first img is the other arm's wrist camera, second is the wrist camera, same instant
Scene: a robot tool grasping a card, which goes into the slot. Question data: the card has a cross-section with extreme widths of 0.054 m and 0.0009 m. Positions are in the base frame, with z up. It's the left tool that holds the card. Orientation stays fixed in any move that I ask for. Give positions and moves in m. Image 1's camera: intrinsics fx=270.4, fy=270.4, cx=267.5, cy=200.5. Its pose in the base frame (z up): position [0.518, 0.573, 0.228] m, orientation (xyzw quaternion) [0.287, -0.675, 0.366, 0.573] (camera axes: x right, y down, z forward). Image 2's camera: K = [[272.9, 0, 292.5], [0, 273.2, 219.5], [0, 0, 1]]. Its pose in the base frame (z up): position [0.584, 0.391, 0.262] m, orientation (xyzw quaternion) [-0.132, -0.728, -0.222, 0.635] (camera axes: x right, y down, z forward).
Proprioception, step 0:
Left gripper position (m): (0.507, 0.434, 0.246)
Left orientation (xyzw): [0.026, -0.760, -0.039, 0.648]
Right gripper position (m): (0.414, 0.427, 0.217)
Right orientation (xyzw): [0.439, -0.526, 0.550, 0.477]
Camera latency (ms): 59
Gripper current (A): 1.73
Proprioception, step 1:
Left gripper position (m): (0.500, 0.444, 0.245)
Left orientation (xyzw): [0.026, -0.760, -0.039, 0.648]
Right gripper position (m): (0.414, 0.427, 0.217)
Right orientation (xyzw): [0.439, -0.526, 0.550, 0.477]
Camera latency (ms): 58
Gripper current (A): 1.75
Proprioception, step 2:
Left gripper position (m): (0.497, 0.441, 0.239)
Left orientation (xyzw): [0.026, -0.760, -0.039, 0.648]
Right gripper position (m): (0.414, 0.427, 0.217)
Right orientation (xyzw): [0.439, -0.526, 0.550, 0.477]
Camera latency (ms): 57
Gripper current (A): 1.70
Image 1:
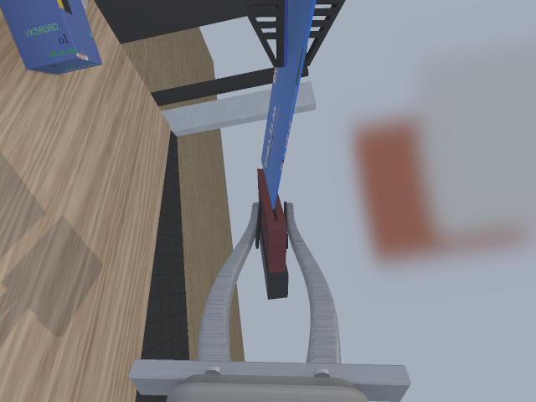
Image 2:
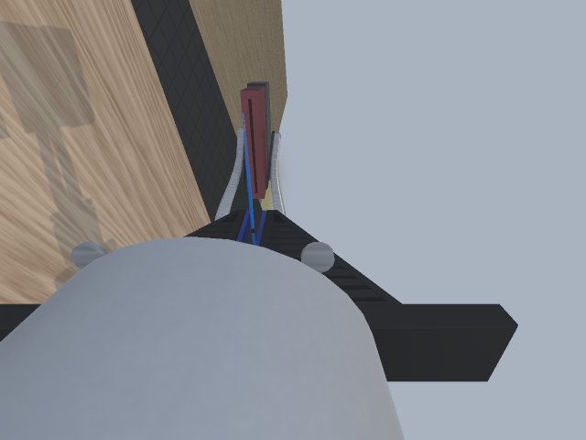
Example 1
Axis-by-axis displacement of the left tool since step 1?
(-0.003, -0.003, -0.006)
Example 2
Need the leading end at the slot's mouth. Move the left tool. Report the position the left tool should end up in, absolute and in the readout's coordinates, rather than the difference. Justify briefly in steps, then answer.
Now at (0.497, 0.441, 0.239)
Move by (-0.011, -0.005, 0.000)
x: 0.497 - 0.011 = 0.486
y: 0.441 - 0.005 = 0.436
z: 0.239 + 0.000 = 0.239
So: (0.486, 0.436, 0.239)
